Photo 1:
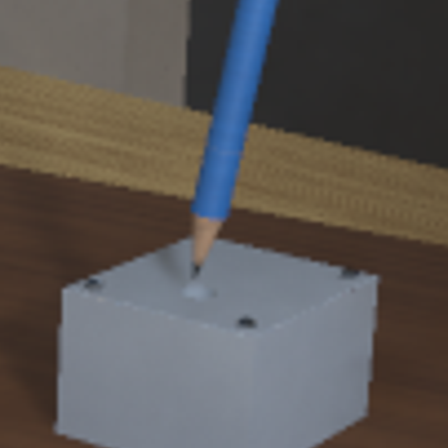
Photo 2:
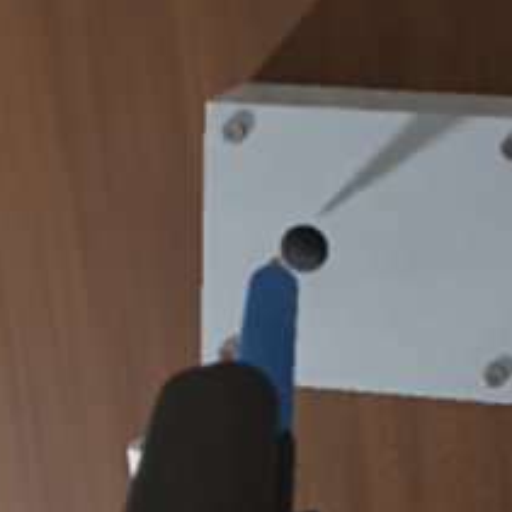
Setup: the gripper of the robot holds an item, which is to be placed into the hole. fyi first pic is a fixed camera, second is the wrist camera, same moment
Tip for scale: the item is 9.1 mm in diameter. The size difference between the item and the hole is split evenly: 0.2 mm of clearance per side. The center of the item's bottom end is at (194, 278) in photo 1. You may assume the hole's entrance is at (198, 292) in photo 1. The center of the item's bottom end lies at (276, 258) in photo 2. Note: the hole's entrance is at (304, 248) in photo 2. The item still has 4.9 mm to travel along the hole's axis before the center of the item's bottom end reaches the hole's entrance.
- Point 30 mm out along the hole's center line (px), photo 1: (206, 174)
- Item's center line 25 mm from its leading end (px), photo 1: (216, 179)
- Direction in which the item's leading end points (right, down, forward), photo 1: [-0.22, 0.95, 0.22]
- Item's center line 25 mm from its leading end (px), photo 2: (271, 306)
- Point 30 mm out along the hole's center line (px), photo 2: (276, 287)
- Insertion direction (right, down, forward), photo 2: [0.14, -0.25, 0.96]
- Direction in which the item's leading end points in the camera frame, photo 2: [0.00, -0.35, 0.94]
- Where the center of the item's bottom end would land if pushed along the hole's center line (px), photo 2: (280, 252)
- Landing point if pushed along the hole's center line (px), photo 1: (192, 297)
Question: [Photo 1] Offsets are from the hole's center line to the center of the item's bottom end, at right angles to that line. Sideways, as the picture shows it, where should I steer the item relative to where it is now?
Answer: Further right
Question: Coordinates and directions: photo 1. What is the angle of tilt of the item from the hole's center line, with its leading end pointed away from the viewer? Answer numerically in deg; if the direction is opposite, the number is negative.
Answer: -4
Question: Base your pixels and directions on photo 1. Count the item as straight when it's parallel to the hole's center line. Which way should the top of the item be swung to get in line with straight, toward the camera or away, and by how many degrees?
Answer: Toward the camera, 4°
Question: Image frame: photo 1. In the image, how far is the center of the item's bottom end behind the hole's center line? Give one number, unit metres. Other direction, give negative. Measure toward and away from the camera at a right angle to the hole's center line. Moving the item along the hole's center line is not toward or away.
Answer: -0.0044
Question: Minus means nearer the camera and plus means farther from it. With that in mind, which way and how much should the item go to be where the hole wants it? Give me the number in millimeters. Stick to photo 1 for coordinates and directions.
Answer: +4.4 mm
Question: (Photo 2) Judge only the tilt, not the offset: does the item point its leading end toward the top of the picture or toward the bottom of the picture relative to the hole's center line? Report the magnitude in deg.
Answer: 6 deg up
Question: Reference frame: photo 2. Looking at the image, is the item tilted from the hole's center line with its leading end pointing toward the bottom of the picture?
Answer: No
